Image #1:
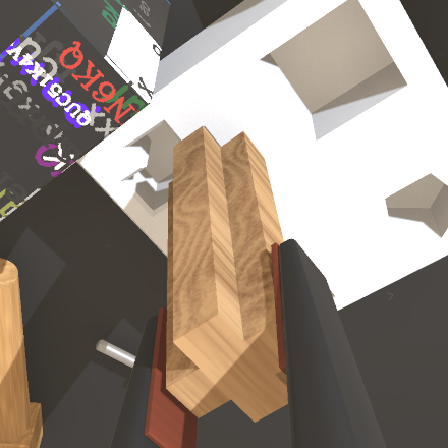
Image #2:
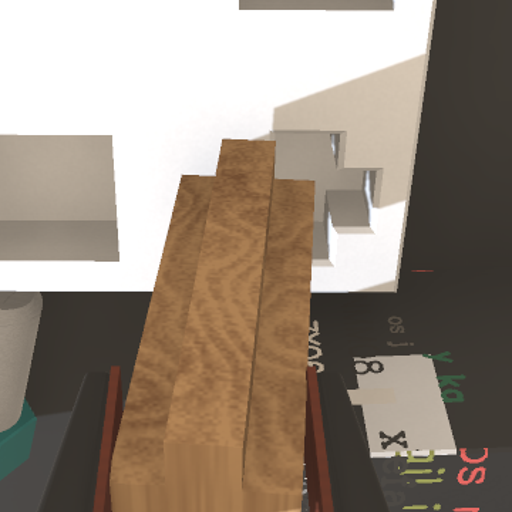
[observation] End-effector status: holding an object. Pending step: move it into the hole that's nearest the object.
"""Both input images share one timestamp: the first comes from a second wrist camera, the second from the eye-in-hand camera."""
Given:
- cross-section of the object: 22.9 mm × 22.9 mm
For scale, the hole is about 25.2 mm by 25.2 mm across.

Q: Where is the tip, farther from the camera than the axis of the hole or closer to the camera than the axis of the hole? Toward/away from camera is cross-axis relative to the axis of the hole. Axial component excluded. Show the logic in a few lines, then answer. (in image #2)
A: Image #2: tip at [247, 200], hole at [303, 201]
Image #1: tip at [216, 171], hole at [177, 173]
Let g be the gap along the axis, d the offset away from image #2's camera, and s the offset to the right in image #2
s ≈ -9.8 mm
In image #2 it looks -1.7 mm out along the axis: 0.48 g + 0.88 d + 0.05 s = -1.7
In image #1 it looks -1.8 mm out along the axis: 0.5 g - 0.54 d + 0.67 s = -1.8
Solving: g = 5.1 mm, d = -4.1 mm
Answer: closer
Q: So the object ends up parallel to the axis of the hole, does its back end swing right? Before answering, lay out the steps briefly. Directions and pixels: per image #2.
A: Tip at [247, 200]
50 mm back along its center line: [222, 382]
If it were straight, that would be at [257, 377]
The difference has a component of 35.1 px left
At about 7.29 px/mm, that's 35.1 / 7.29 = 4.8 mm
Its back end leans asin(4.8 / 50) = 6° that way, so its tip points right
Answer: yes
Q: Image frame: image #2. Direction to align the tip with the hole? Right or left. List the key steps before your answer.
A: Tip at [247, 200], hole at [303, 201]
Gap along the axis ≈ 5.0 mm
Pushed straight in, it lands at [246, 186]
Its miss has a component of 55.2 px left
Scale that way ≈ 5.62 px/mm
Offset = 55.2 / 5.62 = 9.8 mm
Answer: right
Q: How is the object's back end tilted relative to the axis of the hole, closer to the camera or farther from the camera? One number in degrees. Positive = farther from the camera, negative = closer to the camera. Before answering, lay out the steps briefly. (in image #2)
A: Tip at [247, 200]
50 mm back along its center line: [222, 382]
If it were straight, that would be at [257, 377]
The difference has a component of 2.5 px farther from the camera
At about 5.76 px/mm, that's 2.5 / 5.76 = 0.4 mm
Its back end leans asin(0.4 / 50) = 0° that way
Answer: 0
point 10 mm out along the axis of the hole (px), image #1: [174, 194]
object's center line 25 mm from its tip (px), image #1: [221, 220]
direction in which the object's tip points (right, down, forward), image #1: [-0.07, -0.57, 0.82]
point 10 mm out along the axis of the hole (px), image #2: [307, 229]
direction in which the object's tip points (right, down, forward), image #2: [0.09, -0.64, 0.76]
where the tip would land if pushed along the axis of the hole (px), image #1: [216, 160]
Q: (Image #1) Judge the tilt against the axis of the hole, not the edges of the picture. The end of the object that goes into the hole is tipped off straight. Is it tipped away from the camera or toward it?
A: away
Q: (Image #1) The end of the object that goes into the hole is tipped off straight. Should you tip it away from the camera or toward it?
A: toward
